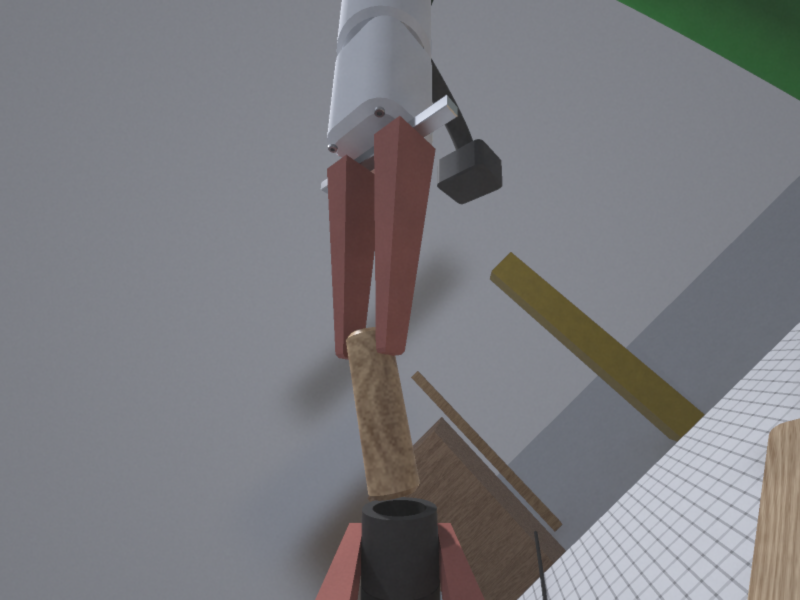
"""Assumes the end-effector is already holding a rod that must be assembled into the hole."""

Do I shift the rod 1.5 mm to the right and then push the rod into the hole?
Not yet. Tilt the rod's rear end 10° to the right and 4° toward the viewer, pivoting on its leading end. Then make that move, and push it straight in.
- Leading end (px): [395, 494]
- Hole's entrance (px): [399, 507]
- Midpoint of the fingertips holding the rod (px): [368, 356]
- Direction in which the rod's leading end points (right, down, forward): [0.19, 0.92, -0.33]
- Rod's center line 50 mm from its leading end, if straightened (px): [394, 357]
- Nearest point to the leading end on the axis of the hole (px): [399, 494]
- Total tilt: 11°
